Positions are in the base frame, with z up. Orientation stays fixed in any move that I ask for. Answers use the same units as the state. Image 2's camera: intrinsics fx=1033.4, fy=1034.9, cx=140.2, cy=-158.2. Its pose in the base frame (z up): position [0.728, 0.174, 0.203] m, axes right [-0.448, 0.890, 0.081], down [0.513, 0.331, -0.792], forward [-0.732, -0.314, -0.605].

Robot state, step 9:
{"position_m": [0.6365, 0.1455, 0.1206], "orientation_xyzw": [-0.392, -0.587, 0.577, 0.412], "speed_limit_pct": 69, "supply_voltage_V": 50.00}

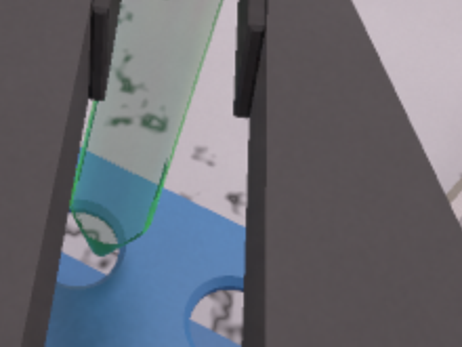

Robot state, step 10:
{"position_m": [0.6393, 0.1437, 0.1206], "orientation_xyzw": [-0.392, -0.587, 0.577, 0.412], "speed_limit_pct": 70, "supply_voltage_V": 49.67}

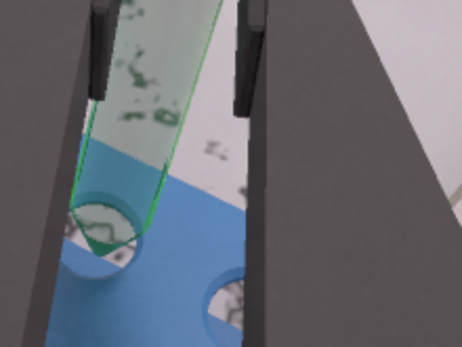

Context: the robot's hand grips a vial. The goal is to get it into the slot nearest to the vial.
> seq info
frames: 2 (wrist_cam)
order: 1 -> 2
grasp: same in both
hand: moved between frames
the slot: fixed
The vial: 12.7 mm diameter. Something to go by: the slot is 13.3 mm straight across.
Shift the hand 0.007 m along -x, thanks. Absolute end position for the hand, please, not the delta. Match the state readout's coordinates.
[0.6323, 0.1437, 0.1206]
